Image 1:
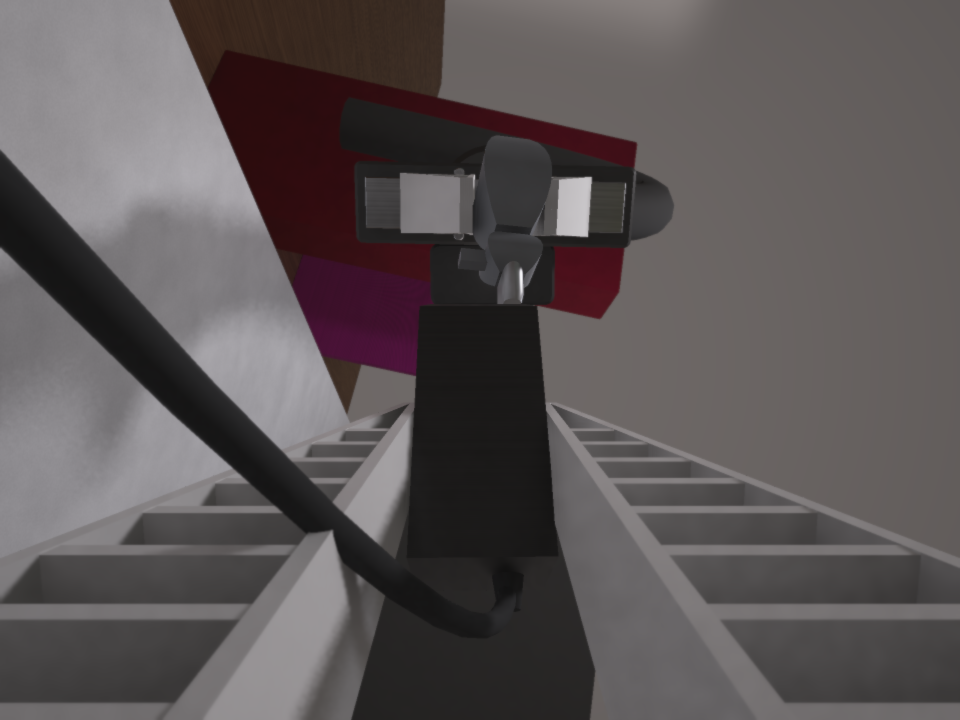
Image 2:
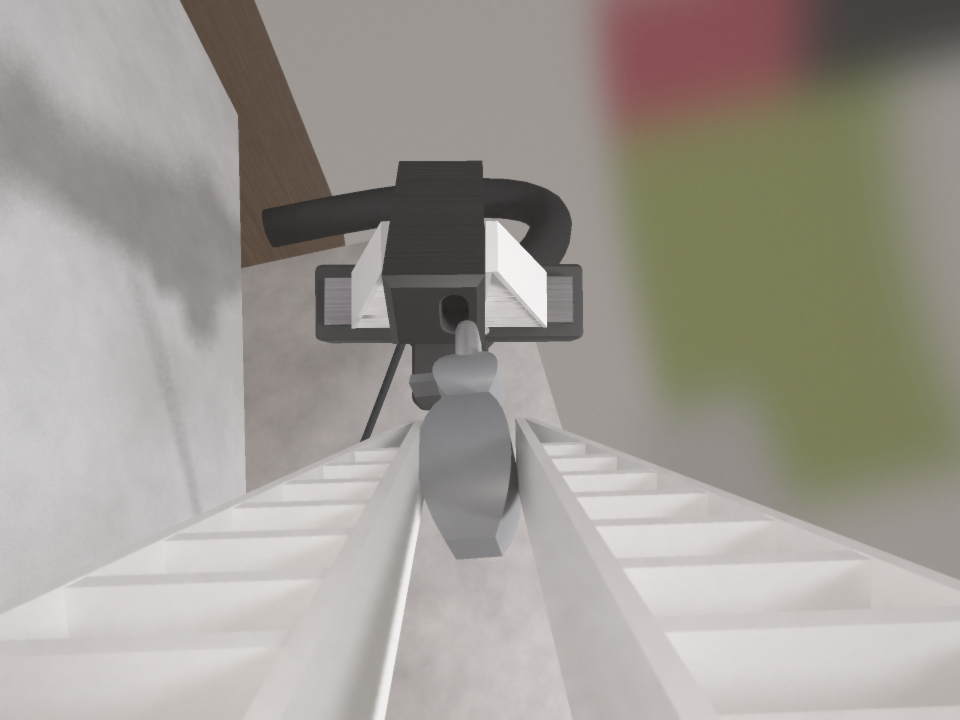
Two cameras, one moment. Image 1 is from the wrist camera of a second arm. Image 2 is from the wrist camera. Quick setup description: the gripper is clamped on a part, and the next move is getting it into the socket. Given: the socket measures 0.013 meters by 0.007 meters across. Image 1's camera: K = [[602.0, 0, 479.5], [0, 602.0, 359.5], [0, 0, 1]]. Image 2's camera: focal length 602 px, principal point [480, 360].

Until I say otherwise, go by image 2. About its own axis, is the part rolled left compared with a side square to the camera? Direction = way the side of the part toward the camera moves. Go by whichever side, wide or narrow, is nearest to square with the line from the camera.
yes

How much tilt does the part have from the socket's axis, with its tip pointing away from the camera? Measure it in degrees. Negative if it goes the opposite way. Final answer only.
-8

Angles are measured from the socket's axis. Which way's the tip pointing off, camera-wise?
Toward the camera.
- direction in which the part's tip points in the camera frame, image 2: [-0.03, -0.83, 0.56]
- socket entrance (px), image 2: [454, 315]

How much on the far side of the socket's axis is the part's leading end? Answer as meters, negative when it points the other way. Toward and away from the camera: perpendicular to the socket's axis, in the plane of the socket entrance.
-0.0051
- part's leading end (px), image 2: [468, 332]

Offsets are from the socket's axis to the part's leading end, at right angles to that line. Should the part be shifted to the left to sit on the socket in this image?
Yes

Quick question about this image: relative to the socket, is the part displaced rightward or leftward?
It's displaced rightward.
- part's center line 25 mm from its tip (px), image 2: [471, 425]
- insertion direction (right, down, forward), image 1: [0.01, 0.84, -0.55]
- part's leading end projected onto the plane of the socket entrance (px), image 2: [468, 300]
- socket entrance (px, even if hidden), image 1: [498, 332]
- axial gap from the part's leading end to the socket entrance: 0.0112 m
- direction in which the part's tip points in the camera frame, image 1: [-0.01, 0.90, -0.43]
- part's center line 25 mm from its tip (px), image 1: [509, 228]
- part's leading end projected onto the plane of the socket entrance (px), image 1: [512, 344]
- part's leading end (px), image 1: [510, 308]

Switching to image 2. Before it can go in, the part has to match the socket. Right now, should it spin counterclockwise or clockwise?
clockwise
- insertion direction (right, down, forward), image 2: [-0.01, -0.74, 0.67]
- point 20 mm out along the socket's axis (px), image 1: [495, 268]
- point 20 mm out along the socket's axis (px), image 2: [453, 374]

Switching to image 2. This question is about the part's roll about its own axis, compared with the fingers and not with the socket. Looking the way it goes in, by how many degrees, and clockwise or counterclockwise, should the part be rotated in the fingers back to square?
It should be rotated 8° clockwise back to square.

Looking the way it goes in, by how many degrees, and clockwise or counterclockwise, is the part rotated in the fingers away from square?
It's rotated 8° counterclockwise away from square.

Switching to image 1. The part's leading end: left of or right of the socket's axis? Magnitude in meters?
0.0032 m right

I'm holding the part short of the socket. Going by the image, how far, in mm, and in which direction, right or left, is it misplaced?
3.2 mm, right

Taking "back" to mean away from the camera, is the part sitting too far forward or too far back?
too far back

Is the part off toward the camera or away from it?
away
